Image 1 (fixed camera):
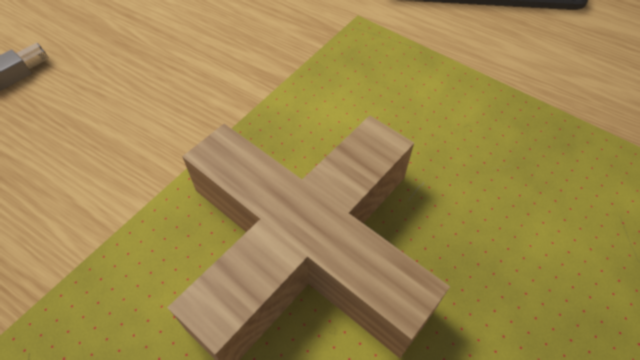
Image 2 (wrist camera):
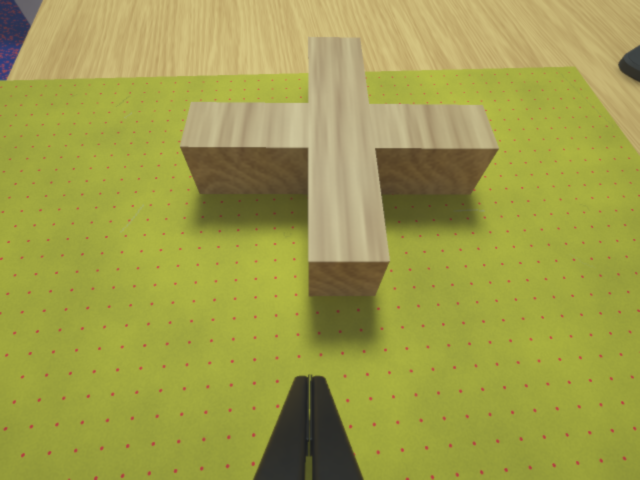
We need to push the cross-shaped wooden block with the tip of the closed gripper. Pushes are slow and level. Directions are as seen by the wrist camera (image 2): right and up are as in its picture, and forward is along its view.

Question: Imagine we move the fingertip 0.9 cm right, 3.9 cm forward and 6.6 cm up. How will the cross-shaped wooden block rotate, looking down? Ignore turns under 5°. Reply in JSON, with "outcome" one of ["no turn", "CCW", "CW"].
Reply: {"outcome": "no turn"}

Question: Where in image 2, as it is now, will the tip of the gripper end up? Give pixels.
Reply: [332, 203]

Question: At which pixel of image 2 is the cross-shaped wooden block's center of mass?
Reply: [337, 150]
